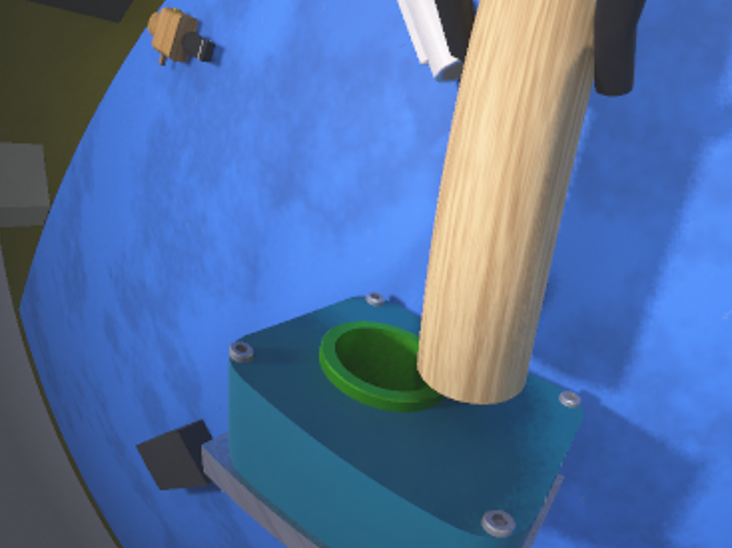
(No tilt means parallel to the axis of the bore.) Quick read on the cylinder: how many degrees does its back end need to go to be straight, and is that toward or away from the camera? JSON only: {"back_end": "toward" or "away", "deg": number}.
{"back_end": "away", "deg": 2.9}

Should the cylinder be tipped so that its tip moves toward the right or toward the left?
Its tip should move toward the left.

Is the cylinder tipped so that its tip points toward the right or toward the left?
Its tip points toward the right.

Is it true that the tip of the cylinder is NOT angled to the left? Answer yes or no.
yes

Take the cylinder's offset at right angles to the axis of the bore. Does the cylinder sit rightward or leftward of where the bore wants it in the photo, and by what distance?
Rightward, 20.7 mm
